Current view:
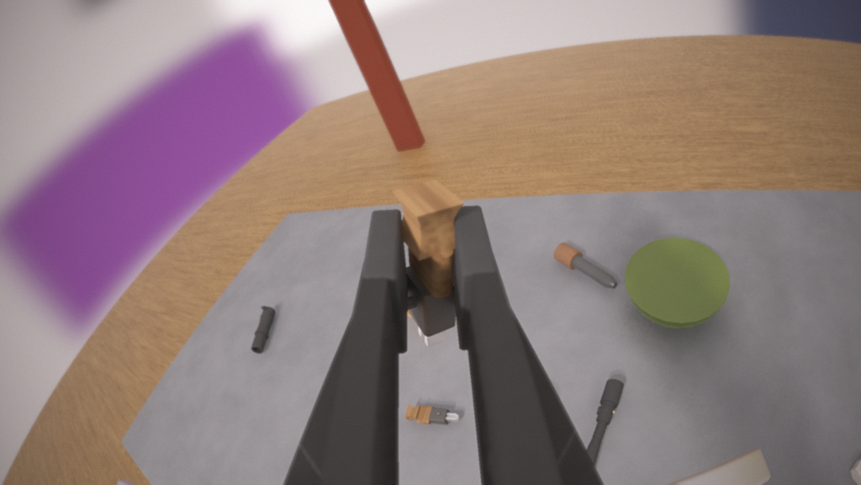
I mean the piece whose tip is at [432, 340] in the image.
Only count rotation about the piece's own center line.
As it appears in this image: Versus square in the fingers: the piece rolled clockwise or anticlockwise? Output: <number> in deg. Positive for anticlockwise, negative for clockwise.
25
